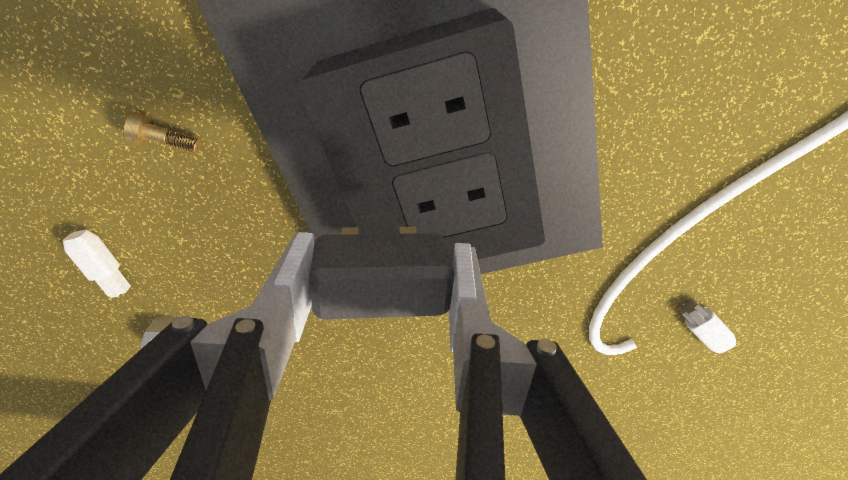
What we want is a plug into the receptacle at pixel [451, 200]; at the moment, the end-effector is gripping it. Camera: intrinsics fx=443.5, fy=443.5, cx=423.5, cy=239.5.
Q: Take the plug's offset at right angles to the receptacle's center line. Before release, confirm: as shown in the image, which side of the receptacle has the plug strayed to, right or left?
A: Left

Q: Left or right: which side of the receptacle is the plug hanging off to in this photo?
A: left

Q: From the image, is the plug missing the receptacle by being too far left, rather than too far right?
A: Yes

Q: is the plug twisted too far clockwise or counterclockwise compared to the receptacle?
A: clockwise

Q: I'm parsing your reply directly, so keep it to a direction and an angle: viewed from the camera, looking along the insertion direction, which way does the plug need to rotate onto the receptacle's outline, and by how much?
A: counterclockwise 19°

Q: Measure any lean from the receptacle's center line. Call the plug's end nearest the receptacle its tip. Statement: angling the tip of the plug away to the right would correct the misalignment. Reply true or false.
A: true

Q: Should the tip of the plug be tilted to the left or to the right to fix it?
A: The tip should be tilted to the right.

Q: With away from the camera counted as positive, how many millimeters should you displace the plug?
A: -0.9 mm
